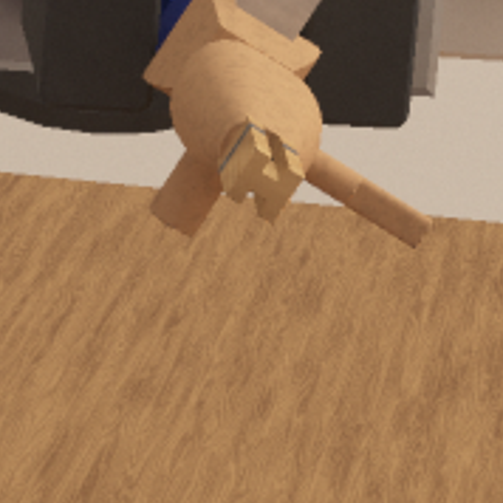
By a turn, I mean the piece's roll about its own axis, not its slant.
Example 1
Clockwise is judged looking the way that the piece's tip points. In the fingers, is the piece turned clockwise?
no

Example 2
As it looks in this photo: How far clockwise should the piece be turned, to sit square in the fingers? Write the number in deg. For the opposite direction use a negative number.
-28.1
